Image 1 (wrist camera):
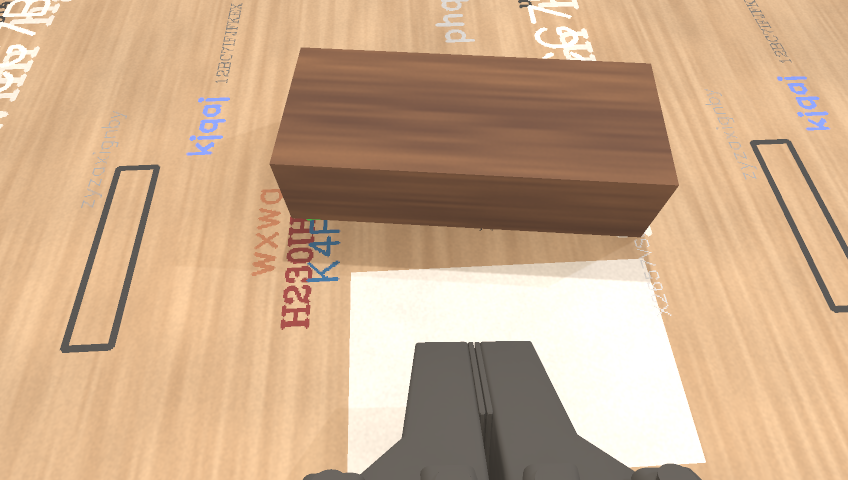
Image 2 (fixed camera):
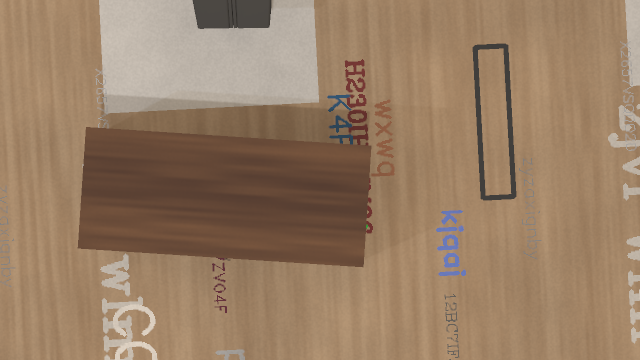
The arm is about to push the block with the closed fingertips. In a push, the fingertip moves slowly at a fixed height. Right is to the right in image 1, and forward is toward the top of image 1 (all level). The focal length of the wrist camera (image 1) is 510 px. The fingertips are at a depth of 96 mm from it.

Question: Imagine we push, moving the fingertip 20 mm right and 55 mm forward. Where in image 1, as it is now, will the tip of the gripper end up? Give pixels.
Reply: [542, 147]

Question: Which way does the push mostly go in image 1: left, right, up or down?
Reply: up

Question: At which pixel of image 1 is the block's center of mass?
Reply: [469, 141]

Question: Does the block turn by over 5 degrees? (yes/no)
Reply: yes

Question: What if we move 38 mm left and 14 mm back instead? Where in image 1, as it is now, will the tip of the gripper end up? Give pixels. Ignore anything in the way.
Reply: [257, 458]

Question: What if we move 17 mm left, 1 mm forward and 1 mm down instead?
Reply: [381, 371]

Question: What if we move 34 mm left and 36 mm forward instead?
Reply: [313, 214]
